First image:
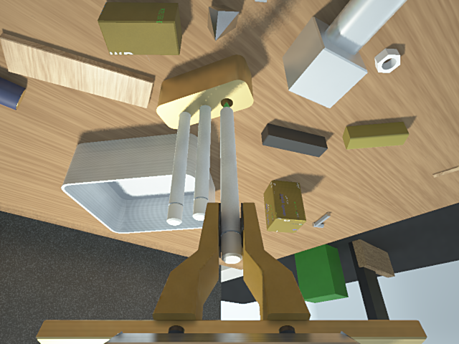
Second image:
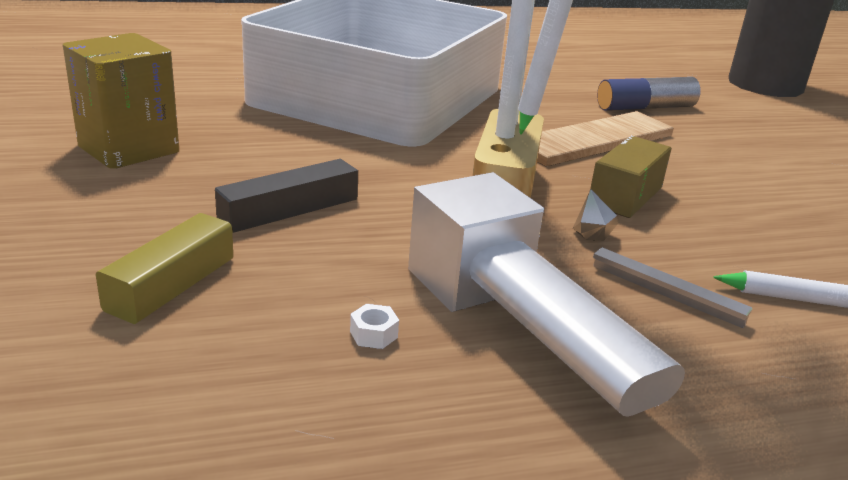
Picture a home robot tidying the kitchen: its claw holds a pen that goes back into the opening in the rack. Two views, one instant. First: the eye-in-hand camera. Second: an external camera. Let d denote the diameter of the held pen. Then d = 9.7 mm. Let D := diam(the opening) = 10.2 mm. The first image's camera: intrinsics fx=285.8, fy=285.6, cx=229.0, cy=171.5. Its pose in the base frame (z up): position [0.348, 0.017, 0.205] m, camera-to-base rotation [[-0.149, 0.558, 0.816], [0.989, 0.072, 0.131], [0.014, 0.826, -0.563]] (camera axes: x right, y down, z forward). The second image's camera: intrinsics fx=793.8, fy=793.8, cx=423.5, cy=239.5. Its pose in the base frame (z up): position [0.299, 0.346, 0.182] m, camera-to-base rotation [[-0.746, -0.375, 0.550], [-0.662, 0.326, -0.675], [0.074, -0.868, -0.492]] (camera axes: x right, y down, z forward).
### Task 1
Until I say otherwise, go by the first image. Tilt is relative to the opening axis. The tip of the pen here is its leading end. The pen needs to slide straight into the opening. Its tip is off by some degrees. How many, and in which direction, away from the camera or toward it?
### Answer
9 degrees, away from the camera.
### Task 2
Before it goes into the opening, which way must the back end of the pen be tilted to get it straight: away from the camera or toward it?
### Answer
The back end must be tilted 9° away from the camera.
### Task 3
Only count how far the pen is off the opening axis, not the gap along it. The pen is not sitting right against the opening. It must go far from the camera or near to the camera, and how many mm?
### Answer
Far from the camera, by 9 mm.
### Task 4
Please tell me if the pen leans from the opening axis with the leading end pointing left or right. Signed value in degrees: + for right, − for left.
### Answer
-1
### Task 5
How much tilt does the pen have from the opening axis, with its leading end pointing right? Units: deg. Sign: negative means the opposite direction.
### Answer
-1
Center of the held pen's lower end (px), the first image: (226, 102)
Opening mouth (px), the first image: (226, 103)
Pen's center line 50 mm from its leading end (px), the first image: (227, 147)
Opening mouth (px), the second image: (500, 148)
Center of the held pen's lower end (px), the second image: (520, 134)
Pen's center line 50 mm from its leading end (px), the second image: (550, 36)
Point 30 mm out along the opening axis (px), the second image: (508, 89)
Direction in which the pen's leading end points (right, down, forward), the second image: [-0.20, 0.80, 0.57]
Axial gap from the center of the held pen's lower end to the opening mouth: 10 mm
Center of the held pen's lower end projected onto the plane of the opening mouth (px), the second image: (518, 153)
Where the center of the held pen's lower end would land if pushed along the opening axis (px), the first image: (226, 93)
